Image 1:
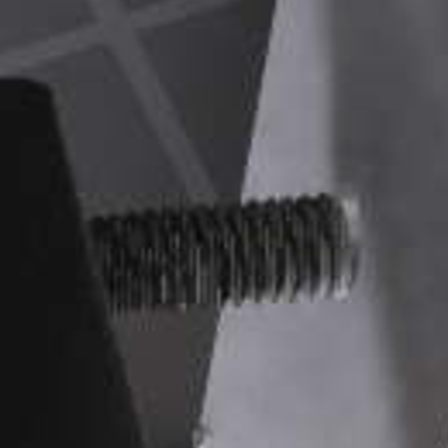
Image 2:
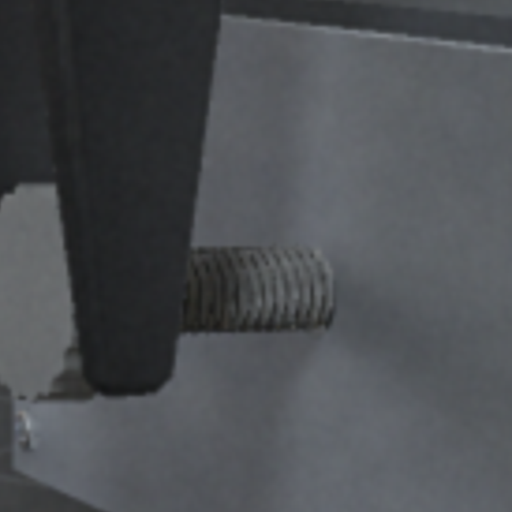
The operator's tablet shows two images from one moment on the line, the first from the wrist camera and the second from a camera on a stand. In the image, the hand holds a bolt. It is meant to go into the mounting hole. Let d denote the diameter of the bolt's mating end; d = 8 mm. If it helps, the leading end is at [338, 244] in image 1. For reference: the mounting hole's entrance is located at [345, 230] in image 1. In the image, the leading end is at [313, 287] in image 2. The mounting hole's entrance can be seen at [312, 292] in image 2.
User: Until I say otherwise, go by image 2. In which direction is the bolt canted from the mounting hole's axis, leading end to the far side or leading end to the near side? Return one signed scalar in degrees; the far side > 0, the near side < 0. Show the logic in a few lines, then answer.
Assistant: If it were straight, the bolt would be seen about 62° from end-on
It's seen about 59° from end-on
Its rear end leans 62 - 59 = 3° to the near side, so its leading end points to the far side
Final answer: 3
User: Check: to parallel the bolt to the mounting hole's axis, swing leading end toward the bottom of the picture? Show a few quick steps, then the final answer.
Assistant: Leading end at [313, 287]
20 mm back along its center line: [120, 291]
If it were straight, that would be at [115, 305]
The difference has a component of 12.9 px toward the top of the picture
At about 11.18 px/mm, that's 12.9 / 11.18 = 1.2 mm
Its rear end leans asin(1.2 / 20) = 3° that way, so its leading end points toward the bottom of the picture
Final answer: no
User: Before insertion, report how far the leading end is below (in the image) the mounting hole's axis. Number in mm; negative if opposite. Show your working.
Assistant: Leading end at [313, 287], mounting hole at [312, 292]
Gap along the axis ≈ 0.5 mm
Pushed straight in, it lands at [317, 287]
Its miss has a component of 4.1 px toward the top of the picture
Scale that way ≈ 10.86 px/mm
Offset = 4.1 / 10.86 = 0.4 mm
Final answer: -0.4
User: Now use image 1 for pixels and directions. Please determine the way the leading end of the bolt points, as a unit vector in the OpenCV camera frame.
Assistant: [1.00, -0.08, 0.02]
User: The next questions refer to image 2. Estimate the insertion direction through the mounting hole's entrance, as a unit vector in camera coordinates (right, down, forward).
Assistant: [0.93, -0.07, 0.37]
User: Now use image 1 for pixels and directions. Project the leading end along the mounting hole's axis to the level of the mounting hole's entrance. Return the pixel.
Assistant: [344, 244]
